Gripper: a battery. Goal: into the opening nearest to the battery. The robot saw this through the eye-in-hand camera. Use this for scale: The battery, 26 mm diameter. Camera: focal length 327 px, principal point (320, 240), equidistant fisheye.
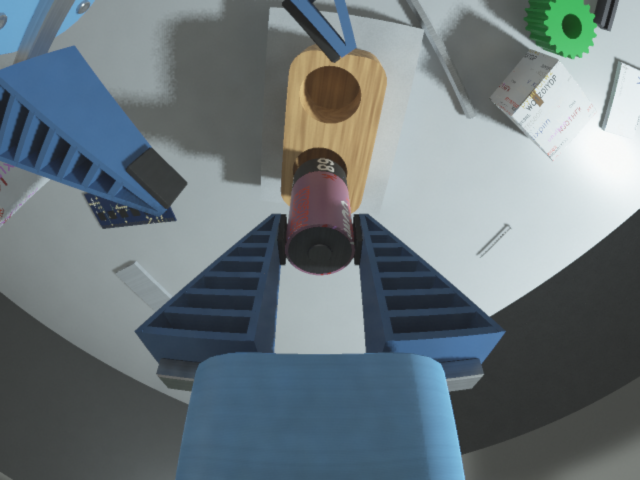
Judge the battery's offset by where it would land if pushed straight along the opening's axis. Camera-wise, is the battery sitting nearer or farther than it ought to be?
farther
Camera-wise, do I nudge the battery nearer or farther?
nearer
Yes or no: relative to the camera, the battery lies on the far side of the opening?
Yes
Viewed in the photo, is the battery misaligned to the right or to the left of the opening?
Right
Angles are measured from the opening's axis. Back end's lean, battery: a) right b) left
a
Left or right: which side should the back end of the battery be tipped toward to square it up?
Left
